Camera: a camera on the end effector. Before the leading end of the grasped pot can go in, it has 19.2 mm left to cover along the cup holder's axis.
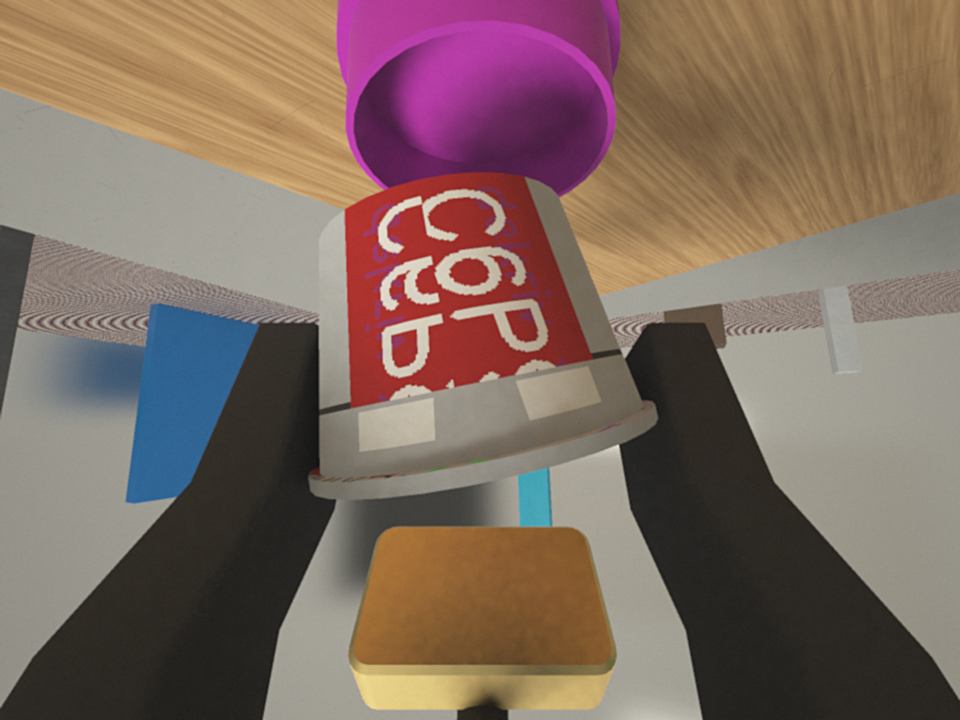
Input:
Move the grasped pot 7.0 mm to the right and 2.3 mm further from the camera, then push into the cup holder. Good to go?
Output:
Not yet. Swing the grasped pot's rear end 10 degrees to the left and 5 degrees nearer to the camera, pivoting on its leading end. Then make that move, and push it straight in.
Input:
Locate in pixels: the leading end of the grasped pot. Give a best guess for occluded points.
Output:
(444, 239)
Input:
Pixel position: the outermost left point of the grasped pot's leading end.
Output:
(327, 261)
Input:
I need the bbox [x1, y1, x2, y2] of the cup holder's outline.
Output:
[353, 31, 607, 214]
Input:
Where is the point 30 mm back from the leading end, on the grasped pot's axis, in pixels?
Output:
(478, 408)
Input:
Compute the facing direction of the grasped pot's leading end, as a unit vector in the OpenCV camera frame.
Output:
[-0.20, -0.98, 0.07]
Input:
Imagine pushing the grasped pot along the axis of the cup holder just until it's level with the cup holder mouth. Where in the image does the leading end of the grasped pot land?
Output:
(443, 142)
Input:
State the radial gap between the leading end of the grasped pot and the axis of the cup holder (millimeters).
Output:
7.3 mm
